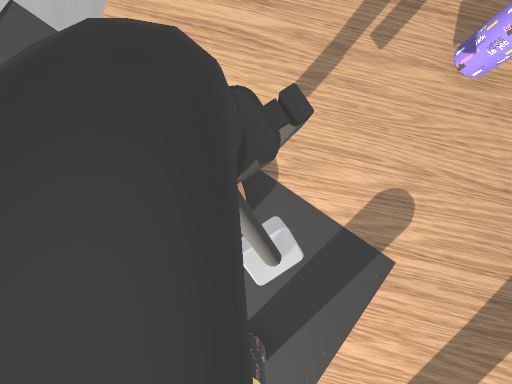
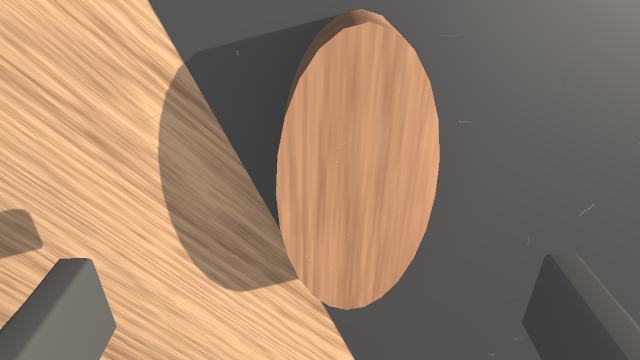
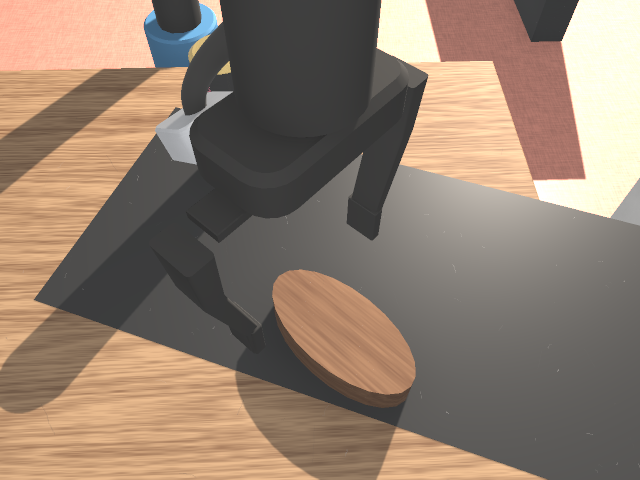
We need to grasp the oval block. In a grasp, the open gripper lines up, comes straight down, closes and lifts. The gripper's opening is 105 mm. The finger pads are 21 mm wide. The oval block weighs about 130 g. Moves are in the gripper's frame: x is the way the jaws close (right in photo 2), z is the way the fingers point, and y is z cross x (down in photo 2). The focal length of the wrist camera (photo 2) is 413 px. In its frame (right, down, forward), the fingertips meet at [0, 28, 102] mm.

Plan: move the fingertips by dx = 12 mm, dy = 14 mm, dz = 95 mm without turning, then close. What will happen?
It's held firmly, and lifts cleanly.

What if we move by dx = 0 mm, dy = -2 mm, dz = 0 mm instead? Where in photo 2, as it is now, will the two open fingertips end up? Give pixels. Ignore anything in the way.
[103, 287] and [533, 283]

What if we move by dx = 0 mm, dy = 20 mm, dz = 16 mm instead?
[147, 301] and [491, 298]

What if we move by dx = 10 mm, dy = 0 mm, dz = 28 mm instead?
[181, 224] and [523, 222]

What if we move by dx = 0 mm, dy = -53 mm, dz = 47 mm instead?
[129, 32] and [504, 29]

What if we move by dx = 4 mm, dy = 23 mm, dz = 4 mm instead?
[146, 344] and [517, 341]

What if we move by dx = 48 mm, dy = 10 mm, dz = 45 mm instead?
[305, 217] and [601, 214]

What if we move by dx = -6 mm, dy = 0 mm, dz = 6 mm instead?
[91, 277] and [496, 274]
